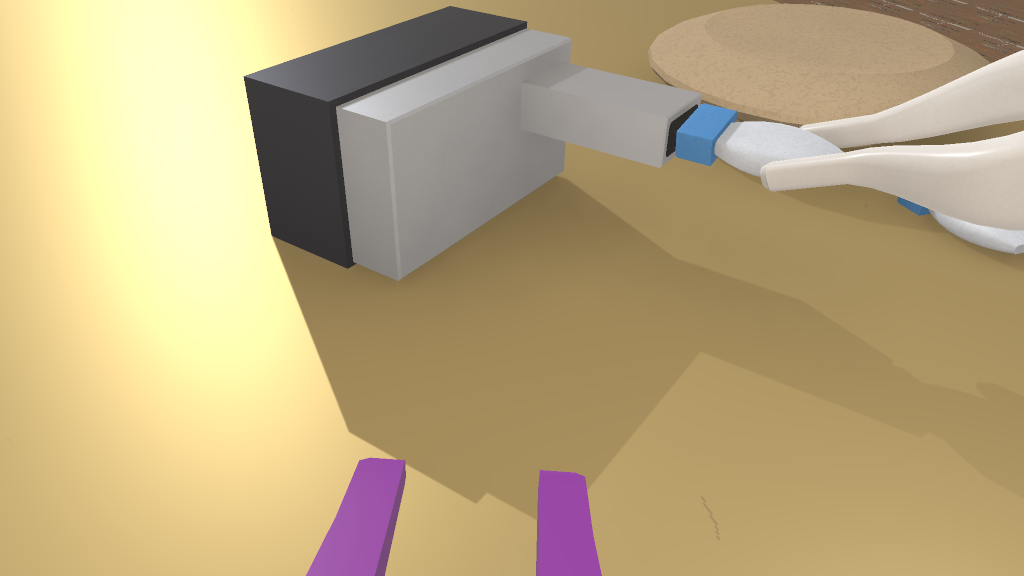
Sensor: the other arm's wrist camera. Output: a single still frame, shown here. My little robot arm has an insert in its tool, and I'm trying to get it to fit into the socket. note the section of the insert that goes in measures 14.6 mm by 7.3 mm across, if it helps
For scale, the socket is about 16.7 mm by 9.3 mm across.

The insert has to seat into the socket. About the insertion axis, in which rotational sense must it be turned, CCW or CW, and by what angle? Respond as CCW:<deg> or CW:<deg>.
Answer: CW:11

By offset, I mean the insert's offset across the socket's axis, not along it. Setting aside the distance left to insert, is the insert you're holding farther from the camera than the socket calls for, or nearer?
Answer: Nearer

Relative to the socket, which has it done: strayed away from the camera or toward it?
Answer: toward

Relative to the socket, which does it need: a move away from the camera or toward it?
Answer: away

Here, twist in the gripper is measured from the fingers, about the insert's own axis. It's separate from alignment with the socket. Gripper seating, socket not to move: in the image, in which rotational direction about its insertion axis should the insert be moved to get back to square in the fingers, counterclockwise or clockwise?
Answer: Clockwise
